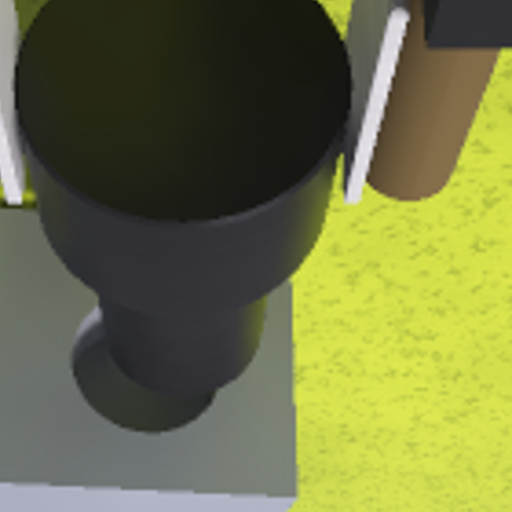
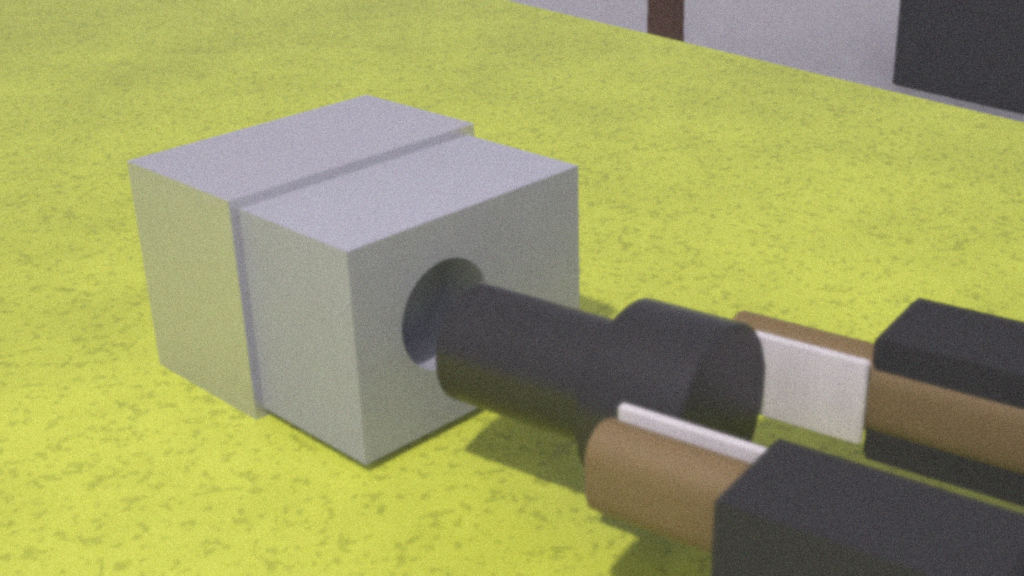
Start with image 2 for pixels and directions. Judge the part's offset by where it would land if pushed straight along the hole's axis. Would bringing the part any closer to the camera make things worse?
Yes
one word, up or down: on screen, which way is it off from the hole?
down
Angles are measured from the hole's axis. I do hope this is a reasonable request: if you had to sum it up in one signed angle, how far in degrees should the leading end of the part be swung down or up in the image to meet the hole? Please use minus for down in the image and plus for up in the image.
+5.0°
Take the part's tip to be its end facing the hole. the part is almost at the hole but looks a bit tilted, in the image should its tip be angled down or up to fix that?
its tip should be angled up.
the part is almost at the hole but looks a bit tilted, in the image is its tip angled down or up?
its tip is angled down.
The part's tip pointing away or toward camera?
toward
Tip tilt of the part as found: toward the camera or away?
As found, the tip is tilted 7.8° toward the camera.
